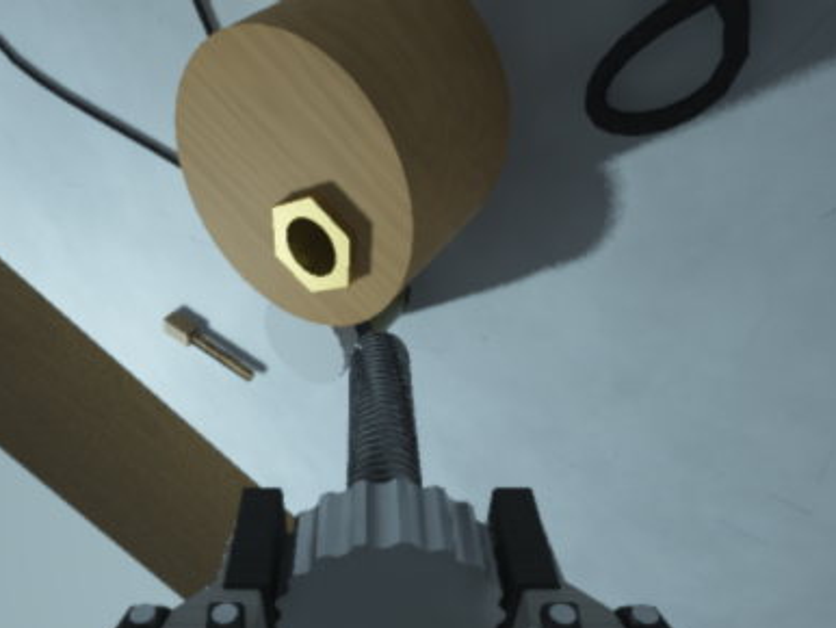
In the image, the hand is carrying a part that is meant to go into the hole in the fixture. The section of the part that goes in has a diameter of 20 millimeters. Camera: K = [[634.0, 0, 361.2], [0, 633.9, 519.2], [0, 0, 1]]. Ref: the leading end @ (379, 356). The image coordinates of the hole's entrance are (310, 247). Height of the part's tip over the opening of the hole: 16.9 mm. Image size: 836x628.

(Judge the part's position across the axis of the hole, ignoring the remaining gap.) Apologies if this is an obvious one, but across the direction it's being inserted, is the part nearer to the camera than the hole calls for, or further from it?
nearer
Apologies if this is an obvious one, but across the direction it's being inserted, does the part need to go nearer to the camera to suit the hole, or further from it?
further
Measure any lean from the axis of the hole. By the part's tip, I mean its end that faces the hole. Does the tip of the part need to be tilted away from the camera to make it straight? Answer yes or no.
no
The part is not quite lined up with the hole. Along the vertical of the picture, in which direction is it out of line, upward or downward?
Downward
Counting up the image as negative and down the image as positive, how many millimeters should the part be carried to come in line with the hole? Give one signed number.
-41 mm
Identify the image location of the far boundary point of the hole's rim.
(297, 264)
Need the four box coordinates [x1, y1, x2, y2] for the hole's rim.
[285, 216, 336, 277]
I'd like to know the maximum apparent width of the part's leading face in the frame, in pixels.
55
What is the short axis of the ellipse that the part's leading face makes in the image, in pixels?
49
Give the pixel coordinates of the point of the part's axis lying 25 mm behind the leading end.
(380, 399)
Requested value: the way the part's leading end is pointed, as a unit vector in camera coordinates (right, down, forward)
[0.00, -0.70, 0.72]
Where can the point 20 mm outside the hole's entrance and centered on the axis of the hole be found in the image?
(275, 277)
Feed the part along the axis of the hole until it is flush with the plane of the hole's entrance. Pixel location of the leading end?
(404, 329)
